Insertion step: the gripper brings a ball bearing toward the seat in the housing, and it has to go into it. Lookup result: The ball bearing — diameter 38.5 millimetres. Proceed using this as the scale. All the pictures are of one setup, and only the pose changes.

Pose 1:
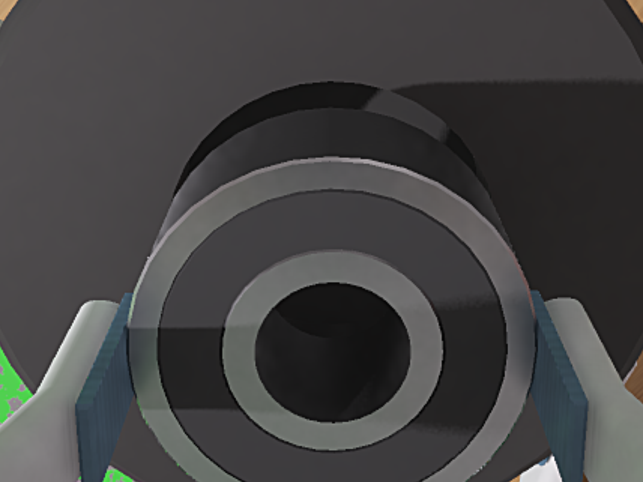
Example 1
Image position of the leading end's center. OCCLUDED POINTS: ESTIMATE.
[332, 277]
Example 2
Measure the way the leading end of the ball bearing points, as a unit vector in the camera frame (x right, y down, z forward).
[-0.02, -0.28, 0.96]

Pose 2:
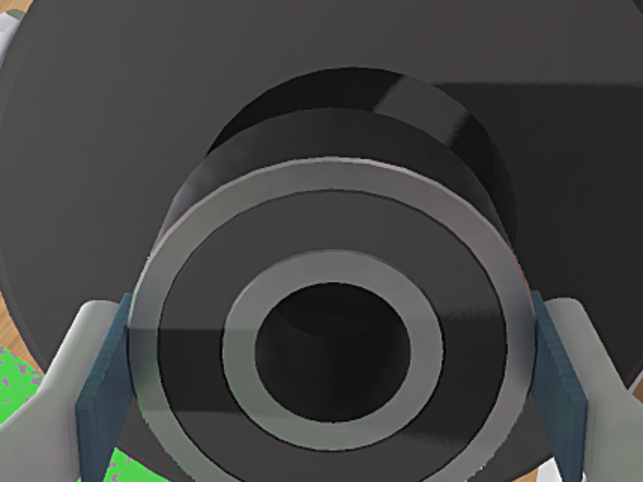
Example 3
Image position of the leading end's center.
[332, 277]
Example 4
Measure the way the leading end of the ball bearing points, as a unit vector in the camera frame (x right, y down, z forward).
[-0.02, -0.28, 0.96]

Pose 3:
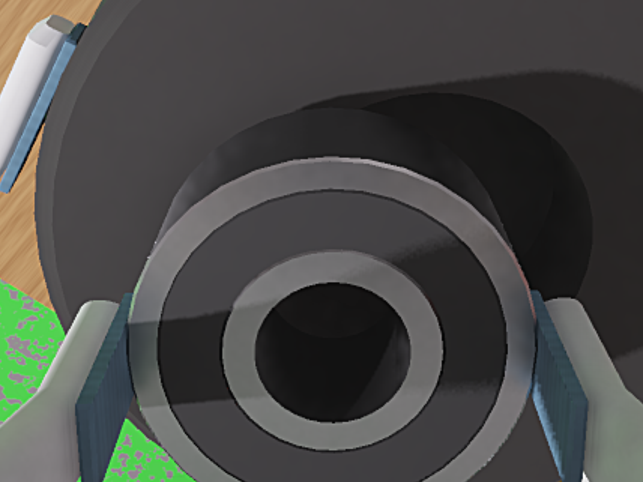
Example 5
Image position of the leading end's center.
[332, 277]
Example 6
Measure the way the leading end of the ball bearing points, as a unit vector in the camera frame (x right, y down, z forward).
[-0.02, -0.28, 0.96]

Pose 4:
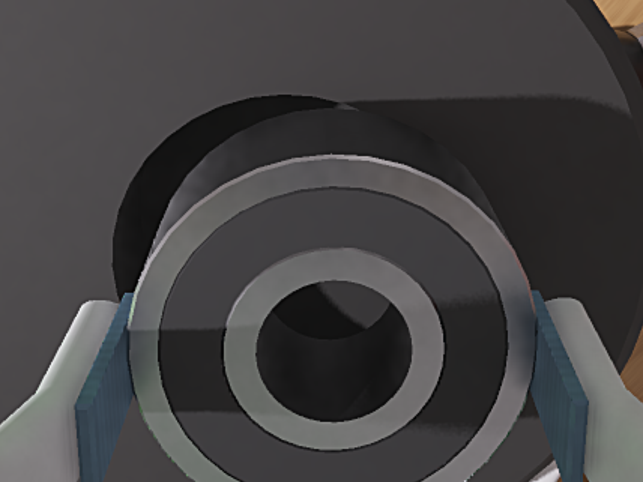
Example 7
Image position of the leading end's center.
[329, 278]
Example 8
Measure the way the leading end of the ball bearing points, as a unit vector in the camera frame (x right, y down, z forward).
[-0.05, -0.26, 0.96]

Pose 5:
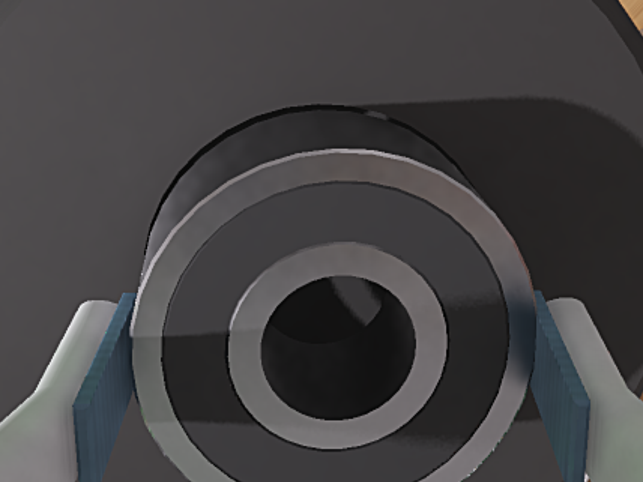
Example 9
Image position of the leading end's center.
[322, 282]
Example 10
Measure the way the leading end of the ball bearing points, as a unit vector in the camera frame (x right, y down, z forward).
[-0.12, -0.22, 0.97]

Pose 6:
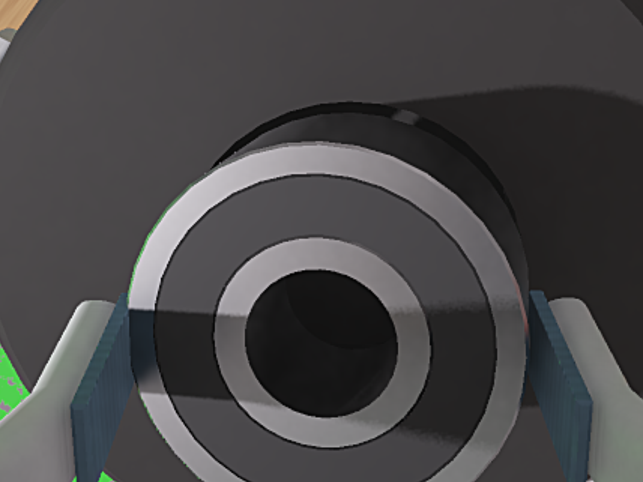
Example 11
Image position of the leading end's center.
[350, 286]
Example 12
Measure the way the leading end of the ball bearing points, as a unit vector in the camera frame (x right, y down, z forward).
[0.16, -0.17, 0.97]

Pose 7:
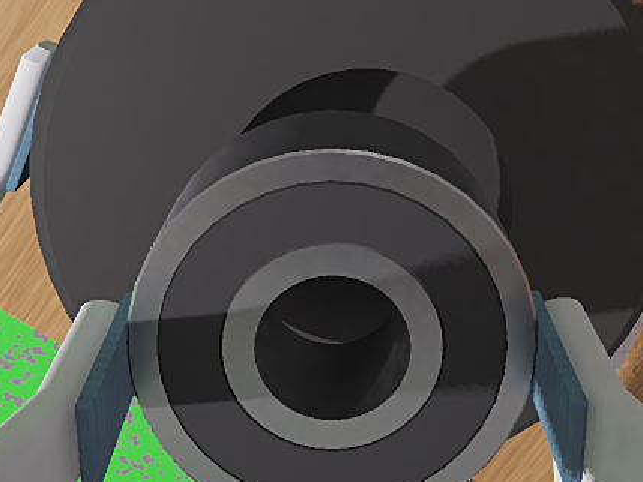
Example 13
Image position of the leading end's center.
[333, 281]
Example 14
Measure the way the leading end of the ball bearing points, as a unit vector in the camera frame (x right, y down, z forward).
[-0.01, -0.22, 0.98]

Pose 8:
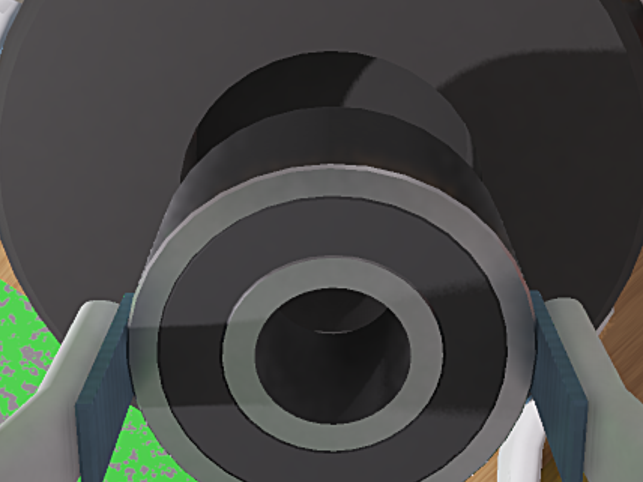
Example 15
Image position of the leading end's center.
[332, 274]
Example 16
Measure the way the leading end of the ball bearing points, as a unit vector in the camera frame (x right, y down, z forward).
[-0.02, -0.32, 0.95]
